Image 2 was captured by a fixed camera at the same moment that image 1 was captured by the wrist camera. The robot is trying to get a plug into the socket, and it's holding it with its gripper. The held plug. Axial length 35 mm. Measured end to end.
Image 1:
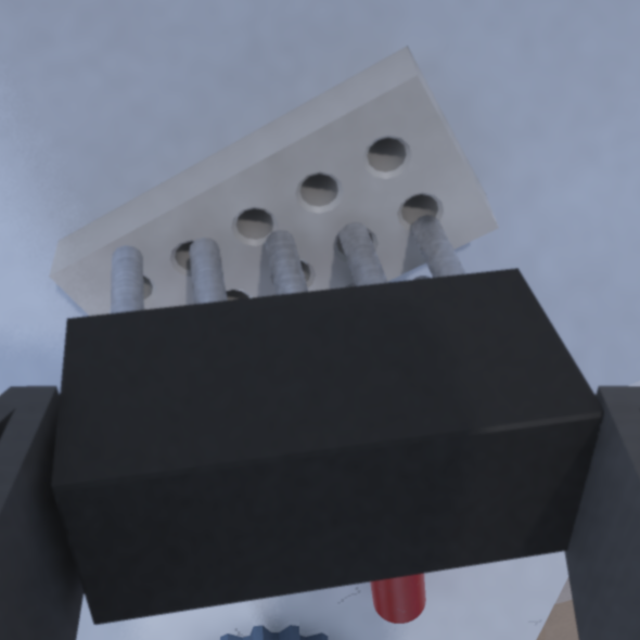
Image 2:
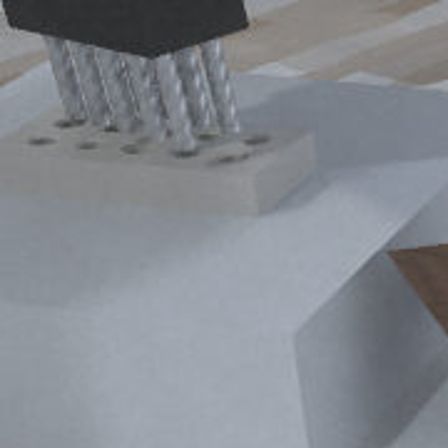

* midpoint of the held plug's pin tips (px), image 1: (281, 273)
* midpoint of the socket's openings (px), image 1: (274, 252)
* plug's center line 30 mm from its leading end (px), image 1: (329, 479)
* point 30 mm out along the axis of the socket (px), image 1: (286, 464)
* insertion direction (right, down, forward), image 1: [-0.08, -0.65, 0.75]
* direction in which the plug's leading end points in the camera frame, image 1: [-0.17, -0.61, 0.77]
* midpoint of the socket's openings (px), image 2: (149, 139)
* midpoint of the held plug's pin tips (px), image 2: (152, 123)
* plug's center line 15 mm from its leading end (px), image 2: (126, 27)
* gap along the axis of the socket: 2.1 mm
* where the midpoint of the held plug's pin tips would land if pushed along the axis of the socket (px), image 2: (154, 136)
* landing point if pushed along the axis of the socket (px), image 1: (280, 261)

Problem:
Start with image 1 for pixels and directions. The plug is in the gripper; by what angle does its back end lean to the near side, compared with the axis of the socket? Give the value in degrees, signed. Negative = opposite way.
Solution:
+3

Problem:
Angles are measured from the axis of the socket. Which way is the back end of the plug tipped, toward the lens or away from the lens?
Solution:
Toward the lens

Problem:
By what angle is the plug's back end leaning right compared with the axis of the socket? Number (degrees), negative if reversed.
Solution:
+6

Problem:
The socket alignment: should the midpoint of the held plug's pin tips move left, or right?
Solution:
left

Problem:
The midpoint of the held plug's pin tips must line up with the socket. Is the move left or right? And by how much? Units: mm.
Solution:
left, 0.6 mm

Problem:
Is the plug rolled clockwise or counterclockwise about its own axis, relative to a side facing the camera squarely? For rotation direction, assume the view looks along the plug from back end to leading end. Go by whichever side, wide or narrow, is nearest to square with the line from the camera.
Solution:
clockwise

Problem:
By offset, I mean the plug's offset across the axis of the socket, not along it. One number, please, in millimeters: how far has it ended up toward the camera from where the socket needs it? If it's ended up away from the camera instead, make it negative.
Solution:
-1.4 mm

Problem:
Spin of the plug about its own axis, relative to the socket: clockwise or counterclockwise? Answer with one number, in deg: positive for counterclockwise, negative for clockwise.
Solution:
-29

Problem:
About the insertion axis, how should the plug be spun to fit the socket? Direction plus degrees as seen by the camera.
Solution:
CCW 29°

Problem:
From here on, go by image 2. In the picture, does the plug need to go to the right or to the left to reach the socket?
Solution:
It needs to go to the left.

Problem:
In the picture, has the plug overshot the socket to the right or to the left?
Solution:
It has overshot to the right.
